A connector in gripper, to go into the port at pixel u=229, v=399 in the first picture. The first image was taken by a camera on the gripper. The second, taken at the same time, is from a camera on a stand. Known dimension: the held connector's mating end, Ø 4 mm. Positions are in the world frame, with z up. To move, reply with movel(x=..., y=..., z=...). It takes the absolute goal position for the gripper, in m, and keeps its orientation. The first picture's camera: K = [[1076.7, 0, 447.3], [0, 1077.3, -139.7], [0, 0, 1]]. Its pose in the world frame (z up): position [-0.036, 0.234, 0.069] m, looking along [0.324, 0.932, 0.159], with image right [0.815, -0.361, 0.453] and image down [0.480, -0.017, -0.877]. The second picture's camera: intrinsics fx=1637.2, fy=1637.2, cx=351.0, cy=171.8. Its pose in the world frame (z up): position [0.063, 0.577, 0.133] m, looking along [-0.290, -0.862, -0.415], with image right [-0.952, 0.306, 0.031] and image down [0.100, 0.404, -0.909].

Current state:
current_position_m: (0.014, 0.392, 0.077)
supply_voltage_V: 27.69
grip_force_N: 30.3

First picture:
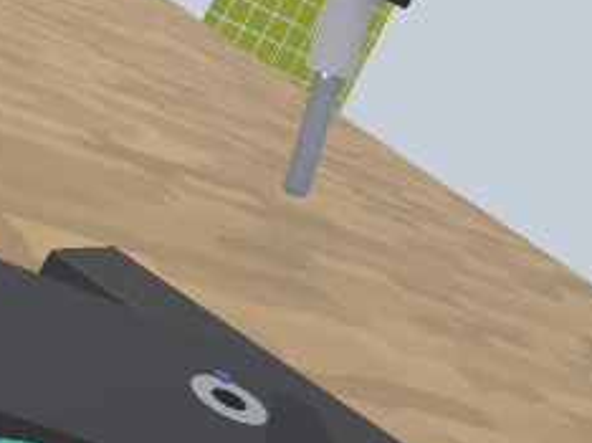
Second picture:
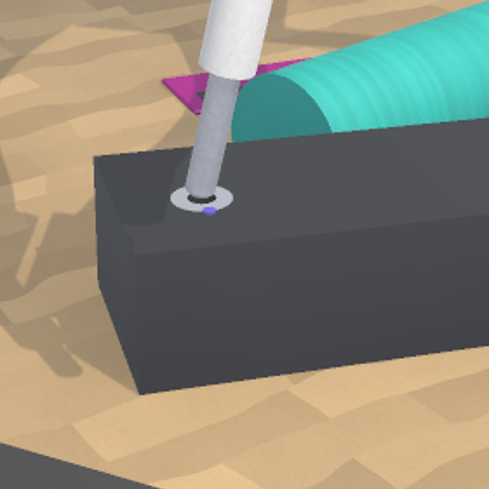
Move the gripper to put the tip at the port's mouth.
movel(x=0.006, y=0.358, z=0.060)
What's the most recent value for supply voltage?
27.69 V
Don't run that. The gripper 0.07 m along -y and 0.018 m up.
movel(x=0.014, y=0.322, z=0.095)
